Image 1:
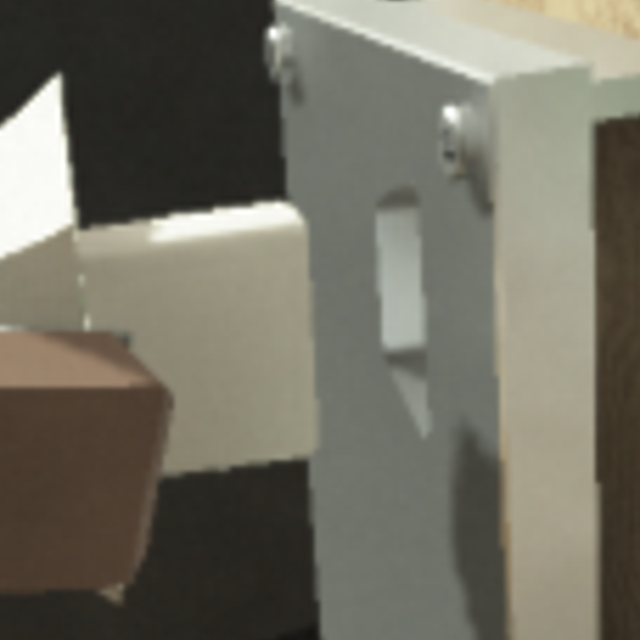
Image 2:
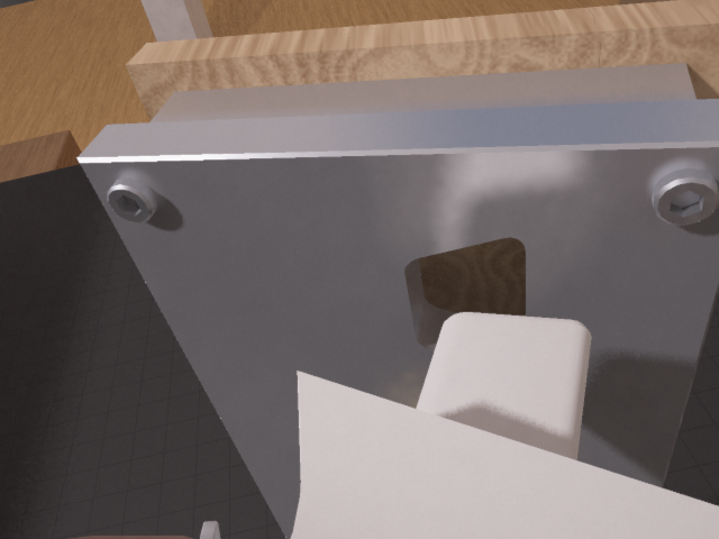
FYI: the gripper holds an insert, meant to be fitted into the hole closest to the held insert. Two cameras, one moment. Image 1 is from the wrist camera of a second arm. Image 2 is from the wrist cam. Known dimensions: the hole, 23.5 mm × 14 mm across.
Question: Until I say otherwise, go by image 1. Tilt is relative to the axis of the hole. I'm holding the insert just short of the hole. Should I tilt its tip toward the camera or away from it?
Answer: Away from the camera.
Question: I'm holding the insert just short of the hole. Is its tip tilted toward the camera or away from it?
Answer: Toward the camera.
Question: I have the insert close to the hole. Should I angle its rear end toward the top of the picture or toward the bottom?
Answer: Bottom
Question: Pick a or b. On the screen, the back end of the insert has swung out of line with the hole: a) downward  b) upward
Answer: b
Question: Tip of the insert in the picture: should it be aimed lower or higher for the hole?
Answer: higher
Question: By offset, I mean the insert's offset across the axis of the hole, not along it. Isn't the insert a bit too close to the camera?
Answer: Yes
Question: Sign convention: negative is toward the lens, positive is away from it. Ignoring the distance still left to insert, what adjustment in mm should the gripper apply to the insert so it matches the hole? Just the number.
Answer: 4.8
